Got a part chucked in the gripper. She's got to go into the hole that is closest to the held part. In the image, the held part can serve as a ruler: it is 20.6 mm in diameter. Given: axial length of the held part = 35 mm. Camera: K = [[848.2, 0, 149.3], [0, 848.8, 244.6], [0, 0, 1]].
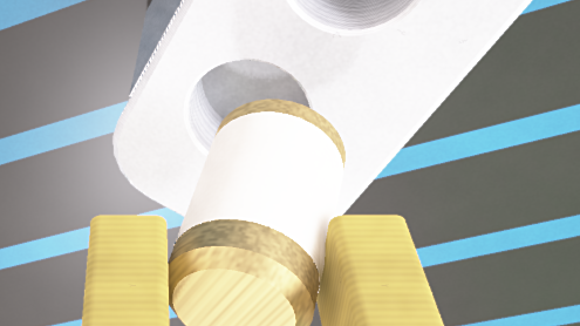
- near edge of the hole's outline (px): (261, 63)
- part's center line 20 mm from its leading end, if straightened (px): (263, 221)
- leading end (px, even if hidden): (281, 144)
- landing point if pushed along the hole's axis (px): (290, 104)
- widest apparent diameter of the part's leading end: 105 px
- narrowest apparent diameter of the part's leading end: 80 px
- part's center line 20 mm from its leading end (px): (255, 233)
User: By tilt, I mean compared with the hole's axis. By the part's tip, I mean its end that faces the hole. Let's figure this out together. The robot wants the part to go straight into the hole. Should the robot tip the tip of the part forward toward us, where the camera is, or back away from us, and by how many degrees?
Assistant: Back away from us, 8 degrees.
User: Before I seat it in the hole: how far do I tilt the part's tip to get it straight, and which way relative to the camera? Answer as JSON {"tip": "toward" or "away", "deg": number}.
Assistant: {"tip": "away", "deg": 8}
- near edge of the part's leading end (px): (293, 104)
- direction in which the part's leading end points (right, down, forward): [0.28, -0.71, 0.64]
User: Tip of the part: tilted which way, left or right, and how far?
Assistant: 2° to the right
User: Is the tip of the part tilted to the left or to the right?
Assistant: The tip is tilted to the right.
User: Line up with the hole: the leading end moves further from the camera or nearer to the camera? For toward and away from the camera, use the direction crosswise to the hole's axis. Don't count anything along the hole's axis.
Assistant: further
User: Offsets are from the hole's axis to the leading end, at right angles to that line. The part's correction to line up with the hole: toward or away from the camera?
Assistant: Away
